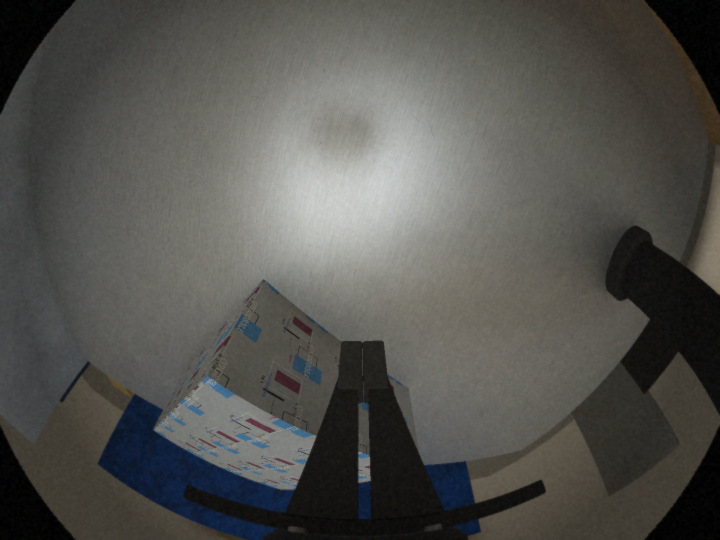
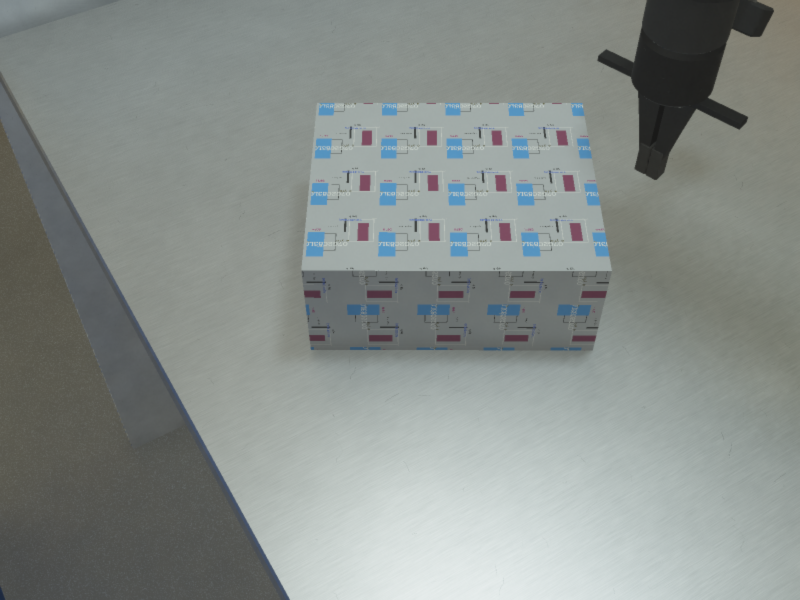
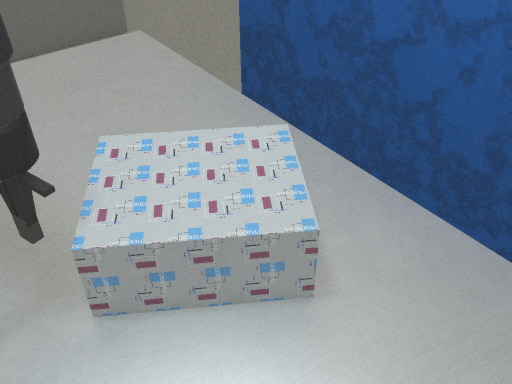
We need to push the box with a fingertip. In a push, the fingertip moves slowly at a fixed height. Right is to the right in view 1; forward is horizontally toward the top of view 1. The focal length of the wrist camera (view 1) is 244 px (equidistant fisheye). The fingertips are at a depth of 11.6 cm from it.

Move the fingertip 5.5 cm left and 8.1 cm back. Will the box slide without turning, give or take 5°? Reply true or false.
true

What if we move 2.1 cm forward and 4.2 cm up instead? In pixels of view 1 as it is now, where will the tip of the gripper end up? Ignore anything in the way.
(364, 398)

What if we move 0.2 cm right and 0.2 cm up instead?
(366, 352)

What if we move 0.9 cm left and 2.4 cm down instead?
(346, 319)

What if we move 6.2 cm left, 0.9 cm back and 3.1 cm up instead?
(231, 401)
